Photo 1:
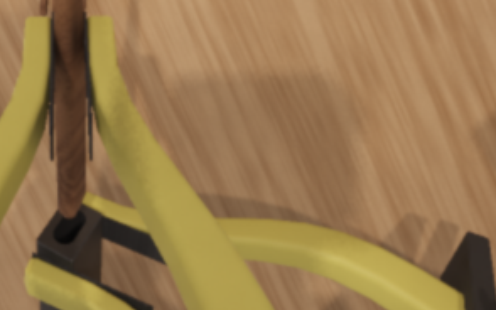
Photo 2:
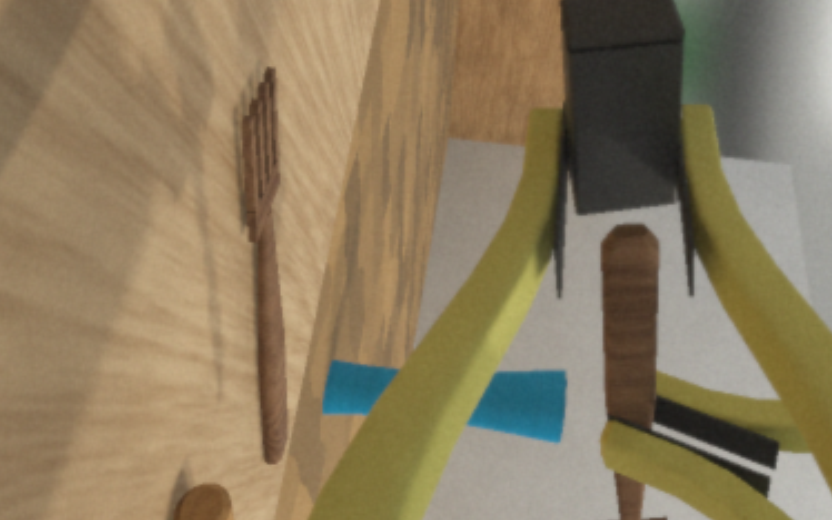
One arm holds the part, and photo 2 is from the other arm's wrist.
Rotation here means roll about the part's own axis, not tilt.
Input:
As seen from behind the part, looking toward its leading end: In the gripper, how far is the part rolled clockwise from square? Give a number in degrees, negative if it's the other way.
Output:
26.8

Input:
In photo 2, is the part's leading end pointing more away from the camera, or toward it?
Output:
Toward

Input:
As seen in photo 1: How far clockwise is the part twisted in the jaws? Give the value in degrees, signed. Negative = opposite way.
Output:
26.8

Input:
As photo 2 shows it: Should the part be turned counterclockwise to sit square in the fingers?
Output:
No

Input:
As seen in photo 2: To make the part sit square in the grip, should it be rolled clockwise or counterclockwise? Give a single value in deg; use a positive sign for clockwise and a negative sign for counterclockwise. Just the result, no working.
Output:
26.8
